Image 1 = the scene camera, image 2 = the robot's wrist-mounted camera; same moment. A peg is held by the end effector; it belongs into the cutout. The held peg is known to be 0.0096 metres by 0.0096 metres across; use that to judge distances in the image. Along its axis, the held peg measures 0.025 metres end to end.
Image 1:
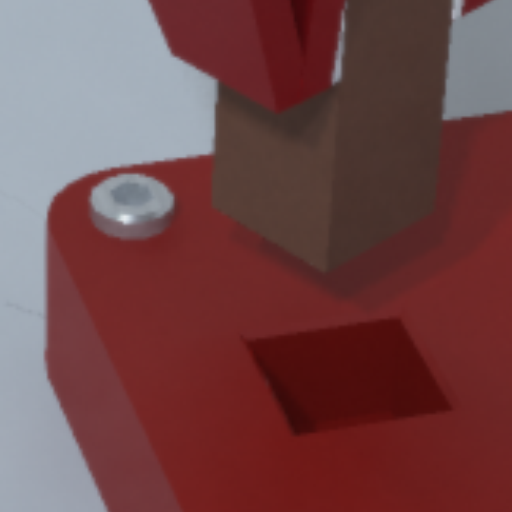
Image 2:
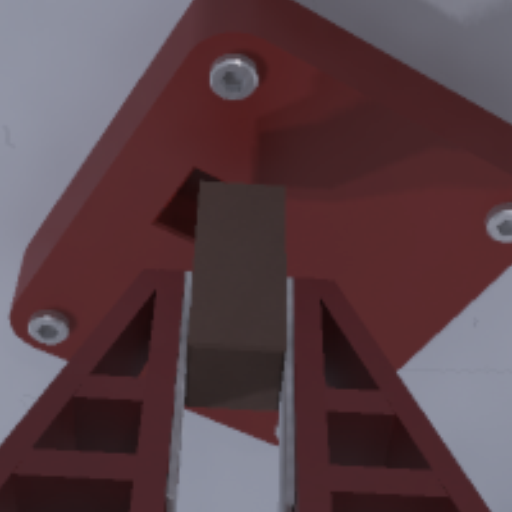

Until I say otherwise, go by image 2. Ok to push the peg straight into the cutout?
Not yet. Turn the peg 28 degrees clockwise, as seen from its rear end. Shift the peg 3.6 mm left and 6.0 mm away from the camera. Then slide it straight in.
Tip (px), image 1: [322, 213]
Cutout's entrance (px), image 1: [349, 369]
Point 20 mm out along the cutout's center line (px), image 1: [370, 89]
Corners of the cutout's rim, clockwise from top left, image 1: [246, 334], [399, 310], [454, 405], [297, 430]
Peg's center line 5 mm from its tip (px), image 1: [326, 144]
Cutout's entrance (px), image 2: [210, 213]
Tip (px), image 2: [240, 213]
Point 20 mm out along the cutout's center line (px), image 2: [202, 333]
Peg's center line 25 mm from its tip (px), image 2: [234, 379]
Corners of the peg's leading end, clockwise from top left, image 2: [200, 178], [285, 184], [278, 247], [197, 242]
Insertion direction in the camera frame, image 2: [0.02, -0.68, 0.73]
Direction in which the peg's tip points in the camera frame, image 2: [0.02, -0.68, 0.73]
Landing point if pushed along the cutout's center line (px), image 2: [241, 177]
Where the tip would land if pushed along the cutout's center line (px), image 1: [316, 302]
